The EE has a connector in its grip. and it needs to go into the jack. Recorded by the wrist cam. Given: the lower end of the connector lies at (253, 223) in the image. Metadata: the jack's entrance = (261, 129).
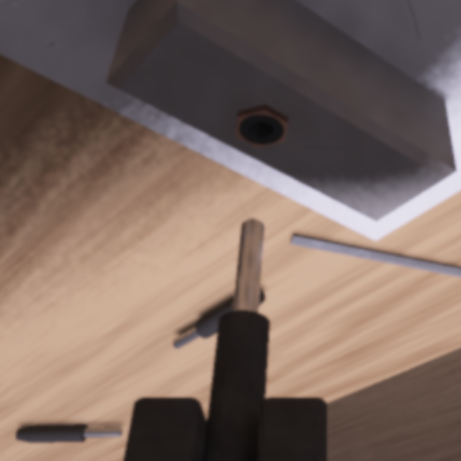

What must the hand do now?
It's lined up and straight, so push it straight in.
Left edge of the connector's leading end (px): (245, 222)
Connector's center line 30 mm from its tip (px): (237, 402)
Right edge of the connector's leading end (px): (261, 223)
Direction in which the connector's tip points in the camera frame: [0.00, -0.72, 0.69]
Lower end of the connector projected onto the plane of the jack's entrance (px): (261, 129)
